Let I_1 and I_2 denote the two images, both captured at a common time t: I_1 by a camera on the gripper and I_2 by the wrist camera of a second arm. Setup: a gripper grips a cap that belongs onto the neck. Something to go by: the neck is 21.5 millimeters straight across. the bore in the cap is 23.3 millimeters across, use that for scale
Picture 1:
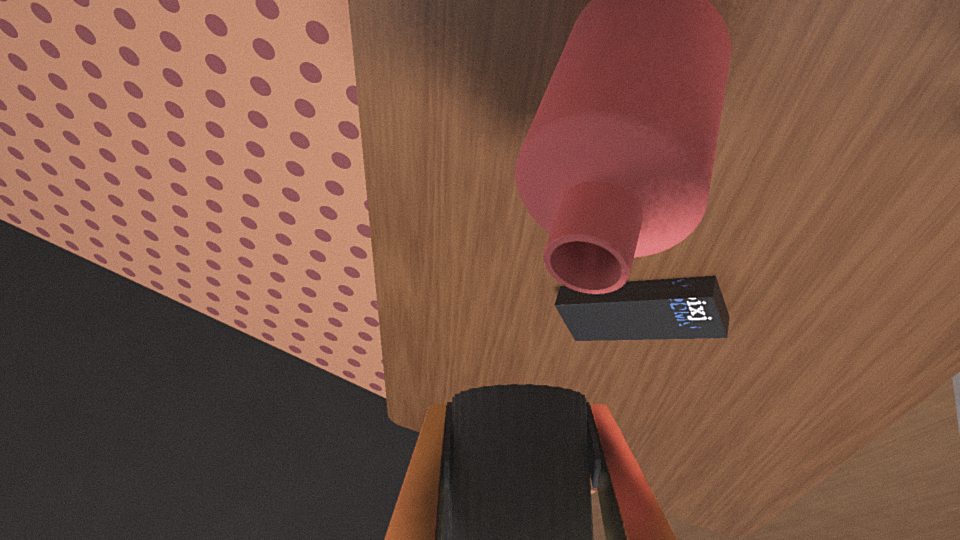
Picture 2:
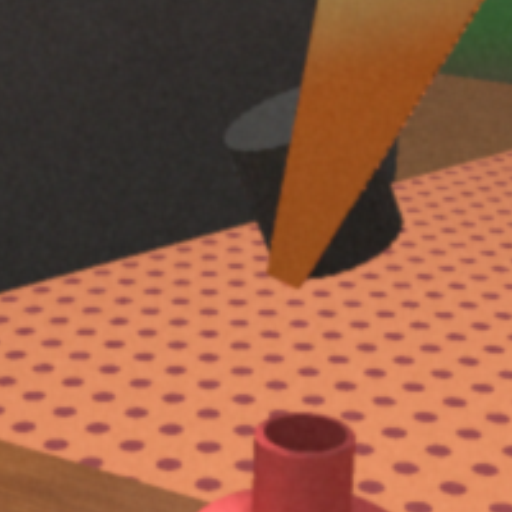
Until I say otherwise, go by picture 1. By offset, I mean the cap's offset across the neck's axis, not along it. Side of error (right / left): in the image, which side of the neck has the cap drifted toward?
Left
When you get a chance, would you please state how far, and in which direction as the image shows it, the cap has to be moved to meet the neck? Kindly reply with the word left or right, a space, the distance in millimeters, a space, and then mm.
right 5.4 mm
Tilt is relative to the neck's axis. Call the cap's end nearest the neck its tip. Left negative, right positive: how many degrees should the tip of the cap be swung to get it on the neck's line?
18°
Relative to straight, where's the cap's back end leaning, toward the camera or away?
It's leaning away from the camera.
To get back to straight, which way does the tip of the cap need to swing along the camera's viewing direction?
Away from the camera
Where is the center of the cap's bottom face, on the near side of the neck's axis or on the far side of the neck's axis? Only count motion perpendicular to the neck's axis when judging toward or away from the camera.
near side
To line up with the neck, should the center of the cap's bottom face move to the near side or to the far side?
far side
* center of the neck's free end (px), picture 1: [585, 266]
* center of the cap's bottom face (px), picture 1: [518, 399]
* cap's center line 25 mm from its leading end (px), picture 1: [520, 529]
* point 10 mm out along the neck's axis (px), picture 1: [576, 297]
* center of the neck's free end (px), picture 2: [305, 433]
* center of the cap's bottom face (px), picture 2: [337, 241]
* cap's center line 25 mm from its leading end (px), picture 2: [297, 131]
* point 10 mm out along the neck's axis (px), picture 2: [307, 390]
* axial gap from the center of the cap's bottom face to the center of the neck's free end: 41.3 mm
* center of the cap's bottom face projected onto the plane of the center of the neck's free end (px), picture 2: [327, 426]
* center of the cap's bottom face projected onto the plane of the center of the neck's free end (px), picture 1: [565, 253]
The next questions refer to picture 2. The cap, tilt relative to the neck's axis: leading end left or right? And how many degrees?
right, 21°
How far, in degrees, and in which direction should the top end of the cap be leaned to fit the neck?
21° to the right
